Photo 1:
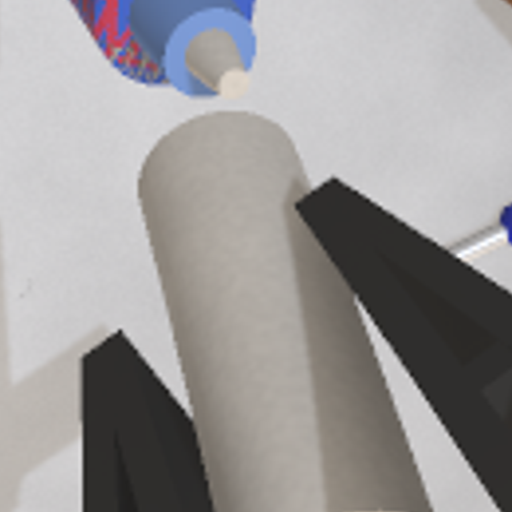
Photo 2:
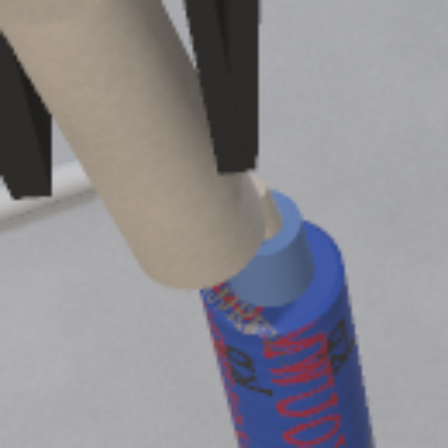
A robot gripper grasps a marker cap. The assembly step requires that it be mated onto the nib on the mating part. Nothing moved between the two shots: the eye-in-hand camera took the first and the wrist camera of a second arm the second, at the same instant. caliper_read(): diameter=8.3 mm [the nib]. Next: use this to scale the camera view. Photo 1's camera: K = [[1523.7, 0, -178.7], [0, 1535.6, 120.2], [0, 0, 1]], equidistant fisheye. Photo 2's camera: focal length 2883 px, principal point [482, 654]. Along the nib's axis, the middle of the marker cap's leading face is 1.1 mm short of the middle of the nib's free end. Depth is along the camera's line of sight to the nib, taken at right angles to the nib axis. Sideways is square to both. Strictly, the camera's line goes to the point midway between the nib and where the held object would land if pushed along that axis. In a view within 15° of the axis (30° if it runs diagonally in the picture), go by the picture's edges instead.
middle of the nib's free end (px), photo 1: [233, 84]
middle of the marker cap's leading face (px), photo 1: [218, 177]
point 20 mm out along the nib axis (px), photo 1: [343, 231]
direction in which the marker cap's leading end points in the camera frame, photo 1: [0.01, -0.57, 0.82]
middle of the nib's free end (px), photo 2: [253, 188]
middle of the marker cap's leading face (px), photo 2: [201, 233]
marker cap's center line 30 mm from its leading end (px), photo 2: [86, 23]
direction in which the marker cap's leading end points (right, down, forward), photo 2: [0.22, 0.43, 0.87]
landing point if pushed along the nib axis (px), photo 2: [203, 240]
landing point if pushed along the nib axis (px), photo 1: [213, 169]
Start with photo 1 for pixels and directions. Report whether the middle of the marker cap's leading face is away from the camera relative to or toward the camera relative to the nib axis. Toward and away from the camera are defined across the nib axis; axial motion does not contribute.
away
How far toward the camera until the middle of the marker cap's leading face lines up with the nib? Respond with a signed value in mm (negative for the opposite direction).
5.2
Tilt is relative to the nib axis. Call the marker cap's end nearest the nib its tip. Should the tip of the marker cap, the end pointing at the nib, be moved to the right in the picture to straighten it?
No
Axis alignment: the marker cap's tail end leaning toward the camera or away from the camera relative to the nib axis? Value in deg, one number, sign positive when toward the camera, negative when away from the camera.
-0.6
